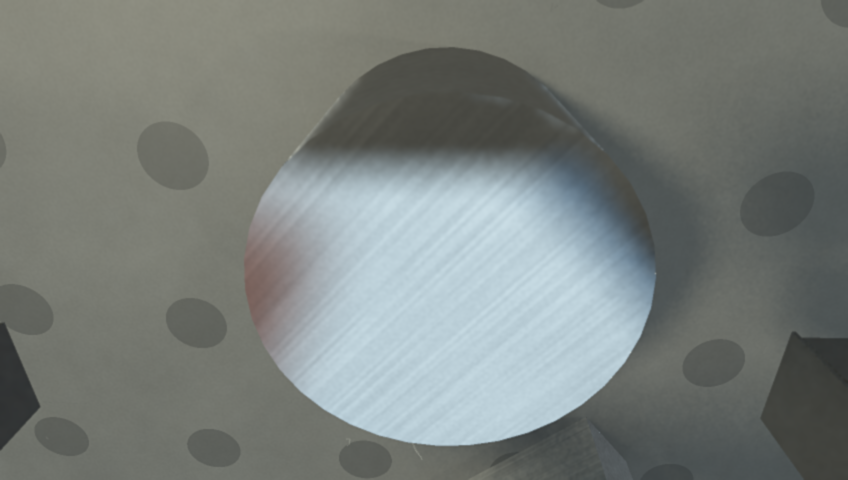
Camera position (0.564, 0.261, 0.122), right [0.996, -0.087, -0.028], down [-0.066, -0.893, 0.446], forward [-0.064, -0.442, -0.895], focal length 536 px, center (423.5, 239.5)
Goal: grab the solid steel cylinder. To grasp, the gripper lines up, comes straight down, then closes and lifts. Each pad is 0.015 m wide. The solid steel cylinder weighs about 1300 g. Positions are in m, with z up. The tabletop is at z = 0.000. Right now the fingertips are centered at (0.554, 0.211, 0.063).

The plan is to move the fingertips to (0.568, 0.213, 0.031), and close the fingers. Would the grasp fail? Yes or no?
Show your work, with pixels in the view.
Open fingertips: (207, 248) and (763, 252)
Their height above the table: 0.031 m
Way in: clear.
The fingers overlap it by 0.018 m from their tips.
Width at the pads: 0.064 m
Once gripped, the pads press on it head-on.
Weight: about 1300 g
Center of mass: (445, 233), 0.001 m horizontally from the middle of where it's gripped
The pads can hold that.
Answer: No
